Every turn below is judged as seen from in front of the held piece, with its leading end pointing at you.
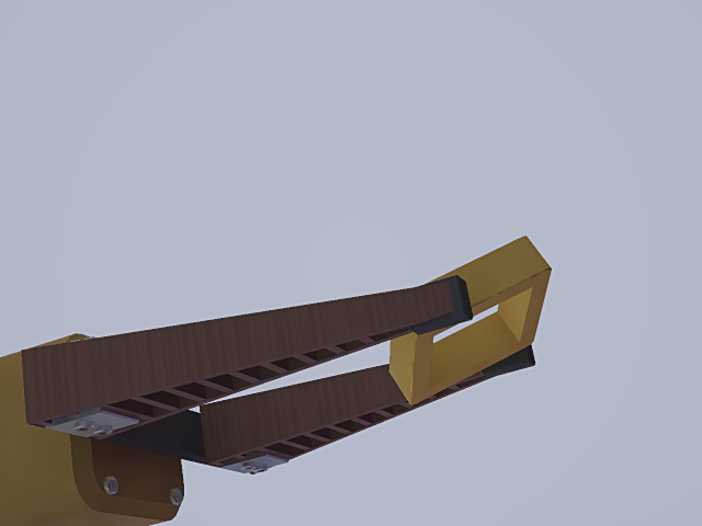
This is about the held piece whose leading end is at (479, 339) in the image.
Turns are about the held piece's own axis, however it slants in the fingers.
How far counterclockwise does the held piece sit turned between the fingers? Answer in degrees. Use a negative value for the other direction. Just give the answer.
-27
